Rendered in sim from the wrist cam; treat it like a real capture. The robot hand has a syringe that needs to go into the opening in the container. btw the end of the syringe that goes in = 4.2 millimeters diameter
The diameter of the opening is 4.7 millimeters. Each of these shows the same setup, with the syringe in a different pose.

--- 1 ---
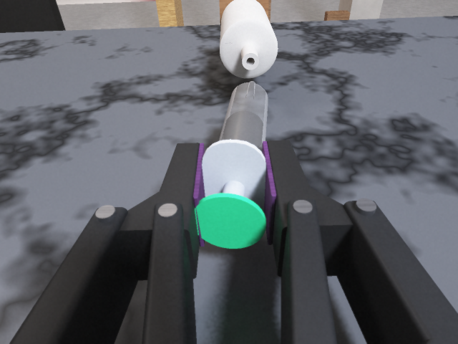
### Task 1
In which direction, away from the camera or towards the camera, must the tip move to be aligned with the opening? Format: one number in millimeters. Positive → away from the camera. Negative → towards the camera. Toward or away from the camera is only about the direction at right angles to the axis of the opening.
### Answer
-3

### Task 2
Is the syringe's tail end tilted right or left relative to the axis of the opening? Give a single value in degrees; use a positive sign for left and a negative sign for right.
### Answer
7

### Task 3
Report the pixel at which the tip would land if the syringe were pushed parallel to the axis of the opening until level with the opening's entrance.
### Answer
(249, 66)

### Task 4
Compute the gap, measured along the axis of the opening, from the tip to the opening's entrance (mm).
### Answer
25

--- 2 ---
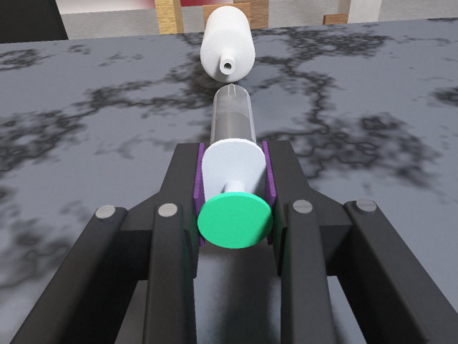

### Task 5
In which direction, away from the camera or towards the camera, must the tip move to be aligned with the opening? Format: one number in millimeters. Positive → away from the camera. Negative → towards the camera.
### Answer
1

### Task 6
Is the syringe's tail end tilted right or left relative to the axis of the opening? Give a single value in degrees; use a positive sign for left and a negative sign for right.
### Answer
0

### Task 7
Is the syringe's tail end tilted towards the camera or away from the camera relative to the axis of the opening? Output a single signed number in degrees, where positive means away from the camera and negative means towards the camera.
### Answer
0

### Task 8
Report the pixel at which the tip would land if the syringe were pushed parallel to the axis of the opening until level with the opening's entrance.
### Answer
(231, 64)

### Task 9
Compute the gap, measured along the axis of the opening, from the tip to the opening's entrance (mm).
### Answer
34

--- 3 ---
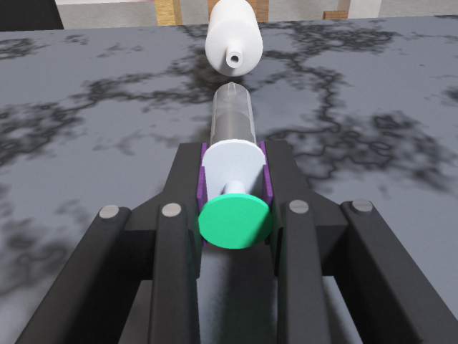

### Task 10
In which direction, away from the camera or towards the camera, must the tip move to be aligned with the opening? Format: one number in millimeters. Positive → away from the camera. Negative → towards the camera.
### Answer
-4

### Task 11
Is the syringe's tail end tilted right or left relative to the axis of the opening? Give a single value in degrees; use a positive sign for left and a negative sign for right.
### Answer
0

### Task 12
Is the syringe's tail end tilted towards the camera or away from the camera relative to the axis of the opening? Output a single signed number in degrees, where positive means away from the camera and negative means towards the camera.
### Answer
0

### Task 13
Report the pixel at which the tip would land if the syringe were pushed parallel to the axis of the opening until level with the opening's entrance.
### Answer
(231, 66)

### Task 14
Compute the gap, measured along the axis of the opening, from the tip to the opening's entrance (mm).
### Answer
27
